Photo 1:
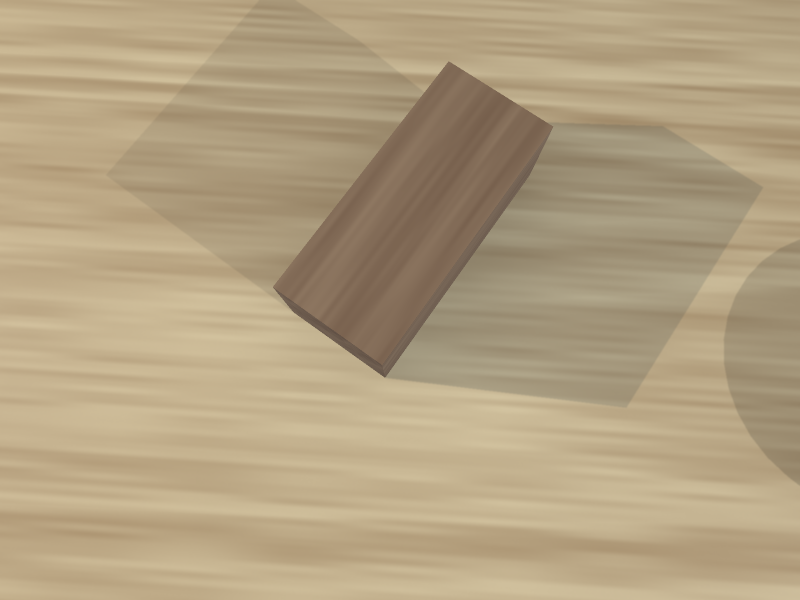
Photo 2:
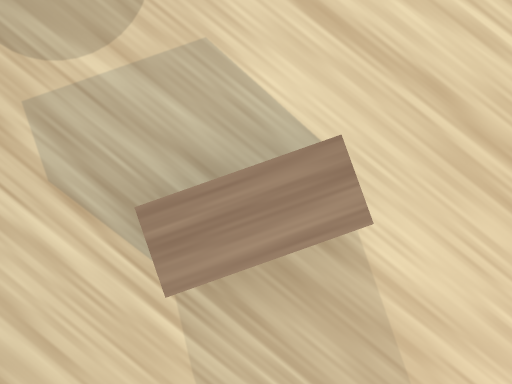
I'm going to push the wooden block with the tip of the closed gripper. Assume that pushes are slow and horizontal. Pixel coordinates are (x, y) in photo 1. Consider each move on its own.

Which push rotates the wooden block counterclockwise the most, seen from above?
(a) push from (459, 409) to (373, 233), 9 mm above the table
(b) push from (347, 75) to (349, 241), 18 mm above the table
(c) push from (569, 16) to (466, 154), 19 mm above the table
(b)

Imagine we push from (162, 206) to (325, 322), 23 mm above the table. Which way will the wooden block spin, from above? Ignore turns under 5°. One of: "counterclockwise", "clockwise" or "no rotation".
counterclockwise

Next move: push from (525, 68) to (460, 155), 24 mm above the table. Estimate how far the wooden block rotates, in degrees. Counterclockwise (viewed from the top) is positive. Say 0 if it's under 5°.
0

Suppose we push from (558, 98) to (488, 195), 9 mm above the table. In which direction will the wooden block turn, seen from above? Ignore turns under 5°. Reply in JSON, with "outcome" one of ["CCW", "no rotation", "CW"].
{"outcome": "CW"}

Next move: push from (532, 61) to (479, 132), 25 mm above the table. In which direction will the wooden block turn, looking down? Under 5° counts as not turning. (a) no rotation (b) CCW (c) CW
a

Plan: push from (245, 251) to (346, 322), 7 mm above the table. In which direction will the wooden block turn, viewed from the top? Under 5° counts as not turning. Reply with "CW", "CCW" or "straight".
CCW

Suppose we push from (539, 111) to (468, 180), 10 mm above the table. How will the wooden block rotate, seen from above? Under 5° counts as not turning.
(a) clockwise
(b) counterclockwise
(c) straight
c

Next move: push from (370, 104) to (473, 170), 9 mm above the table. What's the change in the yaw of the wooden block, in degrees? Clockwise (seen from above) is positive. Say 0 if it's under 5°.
27

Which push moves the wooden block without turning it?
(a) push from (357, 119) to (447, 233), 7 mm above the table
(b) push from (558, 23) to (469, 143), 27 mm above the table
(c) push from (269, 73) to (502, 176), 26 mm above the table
(b)
